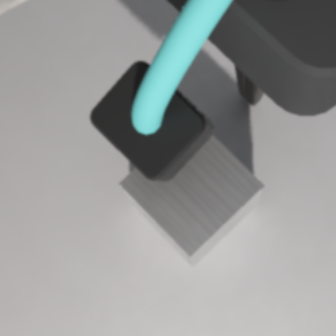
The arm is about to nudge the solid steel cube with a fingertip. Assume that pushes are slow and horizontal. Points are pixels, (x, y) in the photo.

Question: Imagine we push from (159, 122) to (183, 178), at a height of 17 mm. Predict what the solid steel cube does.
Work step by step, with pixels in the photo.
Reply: In the photo, it goes mostly down.
The center of mass is at (192, 195). Projected to the push's height, it's at (193, 199).
The push's line passes through the center of mass.
Pushing down, through the center of mass, slides it with almost no turn.
Answer: It slides along with almost no turn.
